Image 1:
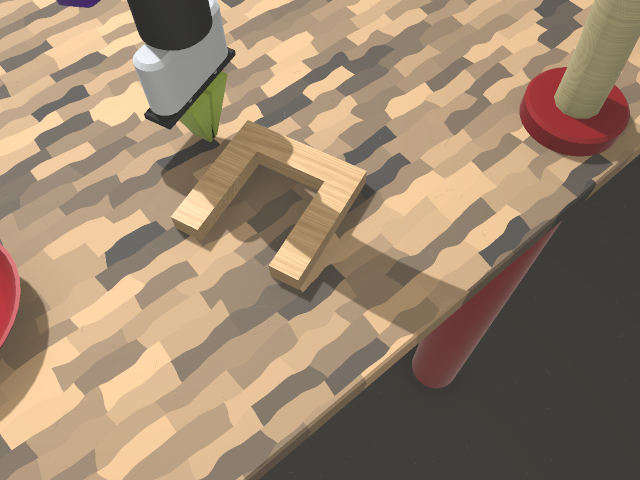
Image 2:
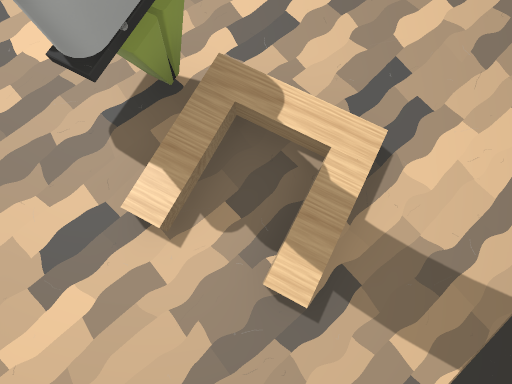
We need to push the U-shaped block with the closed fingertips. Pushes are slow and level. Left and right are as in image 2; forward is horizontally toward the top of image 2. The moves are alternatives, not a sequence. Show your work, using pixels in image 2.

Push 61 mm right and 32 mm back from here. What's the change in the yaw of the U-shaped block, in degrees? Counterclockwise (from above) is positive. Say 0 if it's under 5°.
Center of mass: (265, 158)
Path: (164, 74) to (255, 118)
Looking along the push, its line passes 23 mm left of the center of mass.
Pushing on the left turns it clockwise.
Answer: -10

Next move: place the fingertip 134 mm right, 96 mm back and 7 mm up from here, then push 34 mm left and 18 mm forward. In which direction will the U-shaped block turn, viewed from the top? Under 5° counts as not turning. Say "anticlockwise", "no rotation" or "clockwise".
Center of mass: (265, 158)
Path: (383, 215) to (322, 184)
The line of the push goes through the center of mass.
That leaves almost no lever to turn it.
Answer: no rotation
